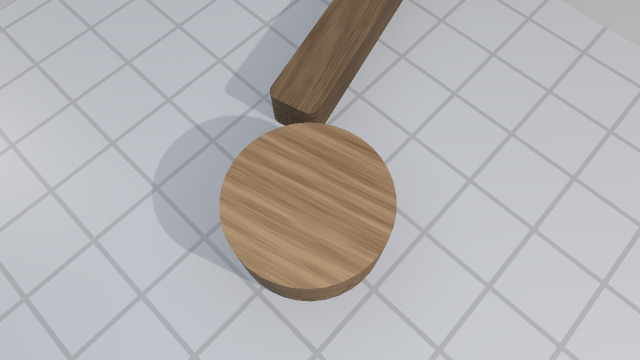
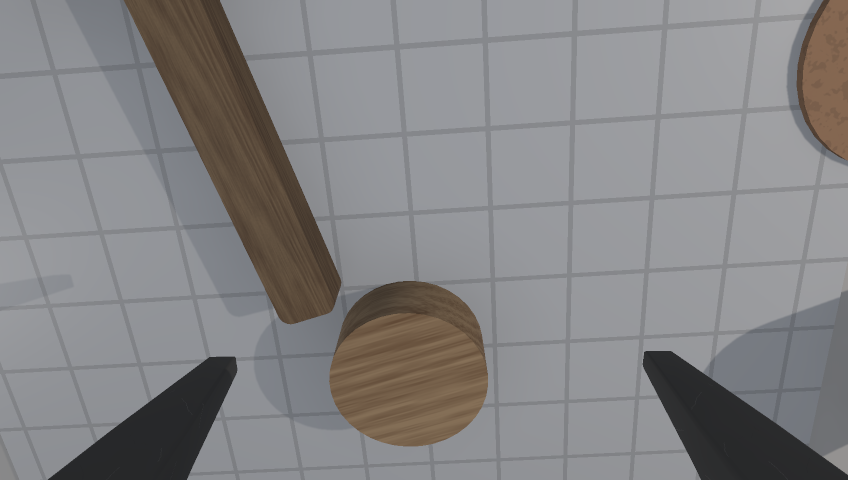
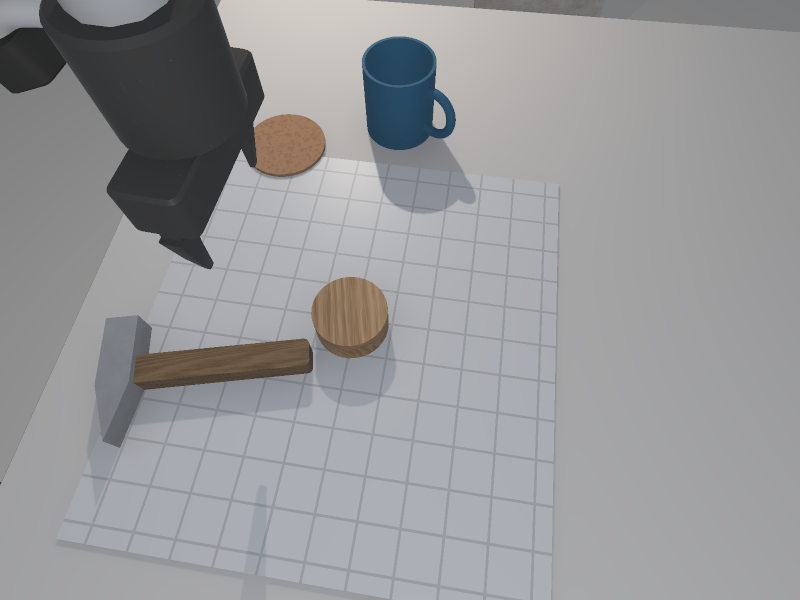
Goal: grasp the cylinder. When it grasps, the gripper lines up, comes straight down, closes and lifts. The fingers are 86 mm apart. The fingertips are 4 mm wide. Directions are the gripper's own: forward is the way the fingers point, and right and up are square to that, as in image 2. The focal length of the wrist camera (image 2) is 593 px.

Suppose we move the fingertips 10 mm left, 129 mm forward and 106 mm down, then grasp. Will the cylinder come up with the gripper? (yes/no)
no
